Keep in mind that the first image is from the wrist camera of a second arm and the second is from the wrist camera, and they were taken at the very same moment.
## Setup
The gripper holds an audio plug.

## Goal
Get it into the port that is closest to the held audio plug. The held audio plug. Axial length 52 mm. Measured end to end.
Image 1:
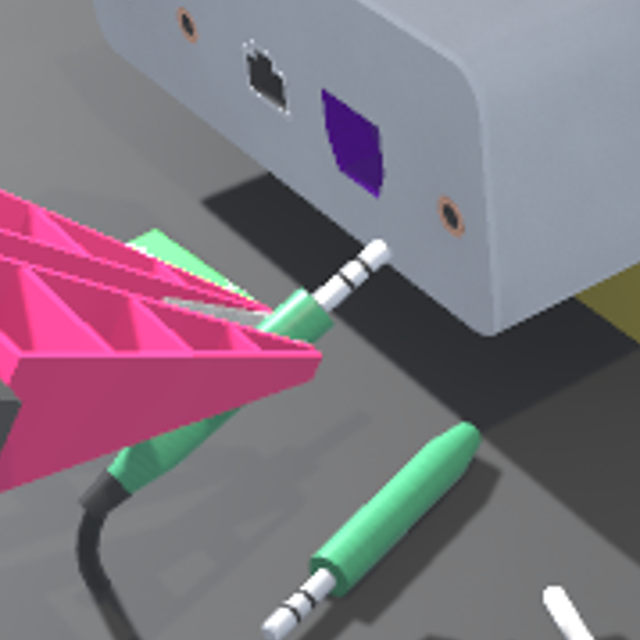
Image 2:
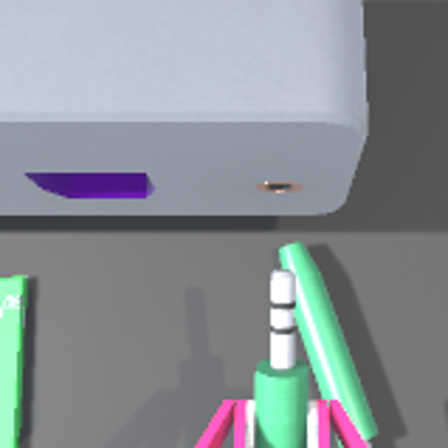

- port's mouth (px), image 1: [450, 216]
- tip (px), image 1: [386, 245]
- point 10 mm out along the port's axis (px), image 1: [397, 240]
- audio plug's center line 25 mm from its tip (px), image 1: [261, 356]
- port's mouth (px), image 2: [279, 187]
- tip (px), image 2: [283, 270]
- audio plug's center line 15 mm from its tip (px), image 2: [282, 374]
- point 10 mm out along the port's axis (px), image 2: [279, 254]
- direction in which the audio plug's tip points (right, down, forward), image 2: [0.01, -1.00, -0.02]
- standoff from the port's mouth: 12 mm
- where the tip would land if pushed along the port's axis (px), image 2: [283, 186]
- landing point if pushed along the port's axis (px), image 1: [452, 215]
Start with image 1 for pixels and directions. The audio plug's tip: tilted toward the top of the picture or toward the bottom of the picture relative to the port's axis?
up
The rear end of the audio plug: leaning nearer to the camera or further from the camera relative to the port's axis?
further
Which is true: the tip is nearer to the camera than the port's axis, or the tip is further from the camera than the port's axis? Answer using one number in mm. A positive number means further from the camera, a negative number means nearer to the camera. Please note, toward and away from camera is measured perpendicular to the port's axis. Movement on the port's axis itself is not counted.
-1
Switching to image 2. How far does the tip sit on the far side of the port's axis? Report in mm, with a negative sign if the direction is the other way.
0
